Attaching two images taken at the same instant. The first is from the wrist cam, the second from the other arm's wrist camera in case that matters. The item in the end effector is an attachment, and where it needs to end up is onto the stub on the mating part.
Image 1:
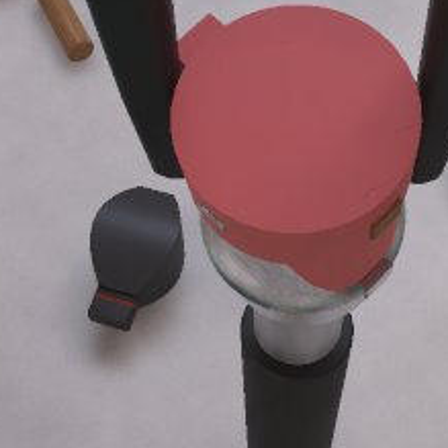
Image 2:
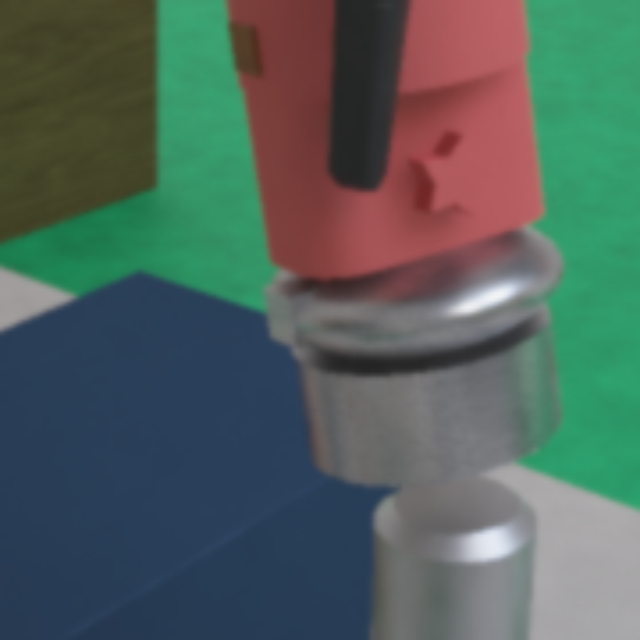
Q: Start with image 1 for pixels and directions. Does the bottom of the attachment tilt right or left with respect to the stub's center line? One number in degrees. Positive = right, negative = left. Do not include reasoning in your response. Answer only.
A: +2

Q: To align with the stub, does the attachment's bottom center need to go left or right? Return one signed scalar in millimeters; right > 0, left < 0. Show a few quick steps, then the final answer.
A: Bottom at (304, 246), stub at (302, 254)
Gap along the axis ≈ 8.0 mm
Pushed straight on, it lands at (303, 268)
Its miss has a component of 1.9 px right
Scale that way ≈ 5.81 px/mm
Offset = 1.9 / 5.81 = 0.3 mm
So: -0.3

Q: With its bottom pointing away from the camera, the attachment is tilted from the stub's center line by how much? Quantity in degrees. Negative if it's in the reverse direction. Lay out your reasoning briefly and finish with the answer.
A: If it were straight, the attachment would be seen about 28° from end-on
It's seen about 17° from end-on
Its back end leans 28 - 17 = 11° toward the camera, so its bottom points away from the camera
So: +11

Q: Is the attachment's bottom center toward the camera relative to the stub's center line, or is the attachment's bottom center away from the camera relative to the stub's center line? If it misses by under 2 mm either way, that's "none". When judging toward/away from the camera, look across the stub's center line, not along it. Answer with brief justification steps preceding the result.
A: Image 1: bottom at (304, 246), stub at (302, 254)
Image 2: bottom at (436, 434), stub at (457, 503)
Let g be the gap along the axis, d the offset away from image 1's camera, and s the offset to the right in image 1
s ≈ 0.3 mm
In image 1 it looks 1.4 mm out along the axis: 0.46 g + 0.89 d = 1.4
In image 2 it looks 7.2 mm out along the axis: 0.87 g - 0.14 d - 0.47 s = 7.2
Solving: g = 8.0 mm, d = -2.6 mm
So: Toward

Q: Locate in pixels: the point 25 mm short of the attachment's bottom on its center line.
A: (301, 195)

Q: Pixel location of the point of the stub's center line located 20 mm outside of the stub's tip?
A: (306, 196)

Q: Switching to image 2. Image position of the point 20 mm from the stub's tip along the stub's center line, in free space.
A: (466, 334)

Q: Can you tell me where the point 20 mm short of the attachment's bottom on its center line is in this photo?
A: (411, 256)

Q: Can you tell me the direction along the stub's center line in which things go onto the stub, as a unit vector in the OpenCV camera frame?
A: [-0.09, 0.93, 0.34]

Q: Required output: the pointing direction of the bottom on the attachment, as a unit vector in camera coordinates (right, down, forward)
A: [0.09, 0.96, 0.27]

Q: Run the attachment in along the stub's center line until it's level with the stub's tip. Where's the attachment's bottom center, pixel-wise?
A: (433, 500)
